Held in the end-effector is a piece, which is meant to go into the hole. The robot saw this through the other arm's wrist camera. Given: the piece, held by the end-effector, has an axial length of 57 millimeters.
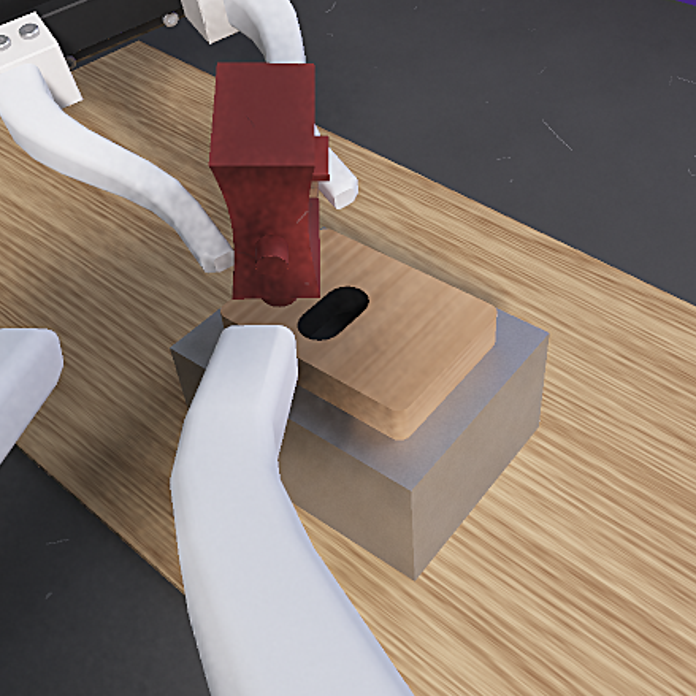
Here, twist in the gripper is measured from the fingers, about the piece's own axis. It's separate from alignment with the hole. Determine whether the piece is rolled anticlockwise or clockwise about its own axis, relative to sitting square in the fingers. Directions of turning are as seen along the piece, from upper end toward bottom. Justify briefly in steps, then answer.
Across its bottom, its midline runs from x=260, y=274 to x=299, y=274
Square in the fingers, that would run from x=262, y=282 to x=297, y=266
So it's rolled about 31° clockwise
Answer: Clockwise
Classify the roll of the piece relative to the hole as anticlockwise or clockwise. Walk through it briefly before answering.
Across its bottom, its midline runs from x=260, y=274 to x=299, y=274
Matched to the hole, that would run from x=265, y=264 to x=295, y=284
So it's rolled about 40° anticlockwise
Answer: Anticlockwise
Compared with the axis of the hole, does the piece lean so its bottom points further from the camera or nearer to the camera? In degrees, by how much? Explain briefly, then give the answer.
If it were straight, the piece would be seen about 49° from end-on
It's seen about 38° from end-on
Its upper end leans 49 - 38 = 11° nearer to the camera, so its bottom points further from the camera
Answer: 11° further
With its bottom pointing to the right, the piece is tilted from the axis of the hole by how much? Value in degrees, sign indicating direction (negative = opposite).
-3
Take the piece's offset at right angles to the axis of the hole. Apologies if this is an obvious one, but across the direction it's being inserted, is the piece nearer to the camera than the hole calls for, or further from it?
nearer
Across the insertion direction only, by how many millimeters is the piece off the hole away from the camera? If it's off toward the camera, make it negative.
-13.1 mm
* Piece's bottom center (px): x=280, y=274
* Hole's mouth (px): x=333, y=312
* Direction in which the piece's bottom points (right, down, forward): [-0.08, 0.57, 0.81]
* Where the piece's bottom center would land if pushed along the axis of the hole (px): x=292, y=350
